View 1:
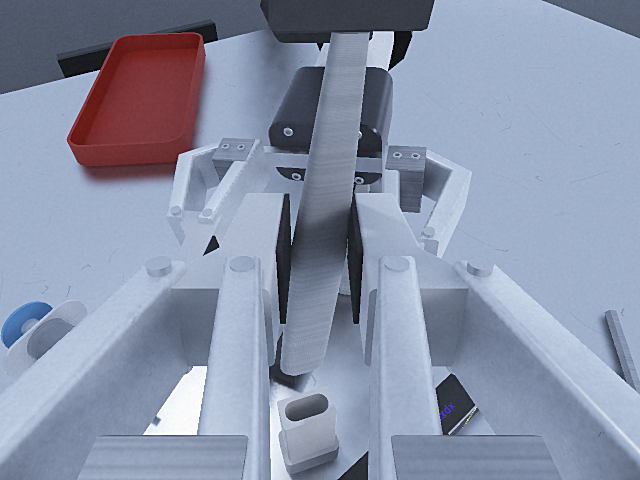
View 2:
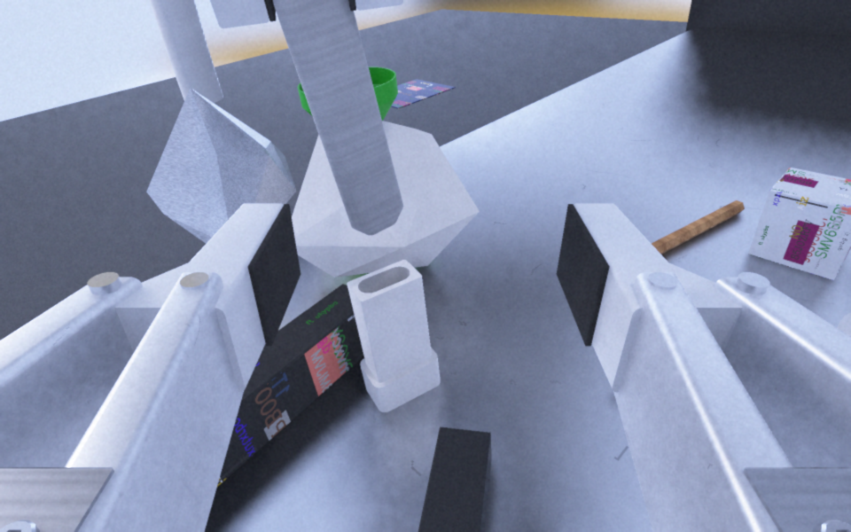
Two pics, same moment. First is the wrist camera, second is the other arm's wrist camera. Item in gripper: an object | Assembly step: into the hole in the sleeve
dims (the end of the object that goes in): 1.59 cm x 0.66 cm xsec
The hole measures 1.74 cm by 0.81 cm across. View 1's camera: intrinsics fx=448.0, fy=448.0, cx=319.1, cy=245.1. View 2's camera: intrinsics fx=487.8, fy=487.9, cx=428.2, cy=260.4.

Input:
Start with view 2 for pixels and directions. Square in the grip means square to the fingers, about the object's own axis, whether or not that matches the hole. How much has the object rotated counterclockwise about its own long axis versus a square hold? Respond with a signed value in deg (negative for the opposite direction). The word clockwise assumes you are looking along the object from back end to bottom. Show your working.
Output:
Across its bottom, its midline runs from (366,234) to (395,219)
Square in the fingers, that would run from (364,231) to (397,222)
So it's rolled about 20° counterclockwise
So: 20

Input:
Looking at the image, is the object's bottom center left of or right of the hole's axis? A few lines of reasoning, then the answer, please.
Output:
Bottom at (381,226), hole at (384,279)
Gap along the axis ≈ 21.8 mm
Pushed straight in, it lands at (391,287)
Its miss has a component of 5.6 px right
Scale that way ≈ 3.25 px/mm
Offset = 5.6 / 3.25 = 1.7 mm
So: Right

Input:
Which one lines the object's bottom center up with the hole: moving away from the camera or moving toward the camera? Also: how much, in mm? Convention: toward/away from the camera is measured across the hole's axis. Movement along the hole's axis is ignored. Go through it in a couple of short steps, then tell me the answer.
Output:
View 2: bottom at (381,226), hole at (384,279)
View 1: bottom at (301,368), hole at (306,407)
Let g be the gap along the axis, d the offset away from view 2's camera, and s the offset to the right in view 2
s ≈ 1.7 mm
In view 2 it looks 14.7 mm out along the axis: 0.81 g + 0.59 d = 14.7
In view 1 it looks 13.1 mm out along the axis: 0.38 g - 0.92 d + 0.1 s = 13.1
Solving: g = 21.8 mm, d = -5.0 mm
So: 5.0 mm away

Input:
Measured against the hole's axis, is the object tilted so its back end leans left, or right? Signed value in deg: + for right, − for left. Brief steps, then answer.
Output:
Bottom at (381,226)
50 mm back along its center line: (324,40)
If it were straight, that would be at (347,33)
The difference has a component of 23.6 px left
At about 4.62 px/mm, that's 23.6 / 4.62 = 5.1 mm
Its back end leans asin(5.1 / 50) = 6° that way, so its bottom points right
So: -6

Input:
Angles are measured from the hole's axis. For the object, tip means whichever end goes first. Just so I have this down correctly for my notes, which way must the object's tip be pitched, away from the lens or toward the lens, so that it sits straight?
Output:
Toward

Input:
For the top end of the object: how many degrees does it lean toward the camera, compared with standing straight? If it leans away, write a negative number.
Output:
+4°
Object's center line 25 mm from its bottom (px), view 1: (307,327)
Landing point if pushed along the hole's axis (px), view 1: (303,394)
